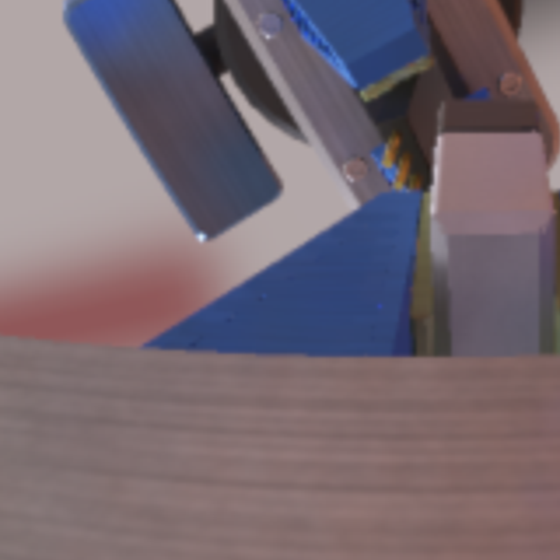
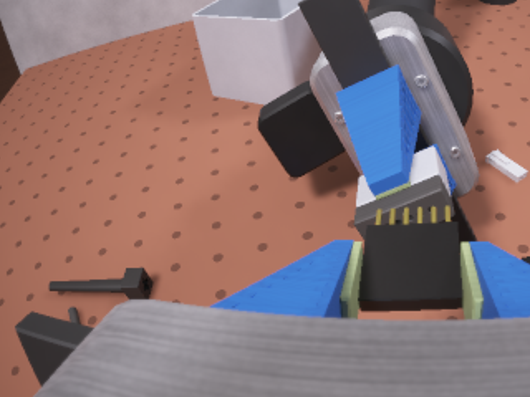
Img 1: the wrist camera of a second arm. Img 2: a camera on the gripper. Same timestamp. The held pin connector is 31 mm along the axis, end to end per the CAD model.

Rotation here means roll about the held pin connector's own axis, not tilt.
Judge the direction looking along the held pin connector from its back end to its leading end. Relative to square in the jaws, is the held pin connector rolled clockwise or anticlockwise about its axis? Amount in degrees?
5° anticlockwise
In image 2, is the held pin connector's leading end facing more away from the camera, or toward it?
Away
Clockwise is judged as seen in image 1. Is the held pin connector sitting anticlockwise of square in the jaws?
No
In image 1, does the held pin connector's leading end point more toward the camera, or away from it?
Toward
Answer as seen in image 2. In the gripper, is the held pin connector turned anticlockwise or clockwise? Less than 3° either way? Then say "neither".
Anticlockwise
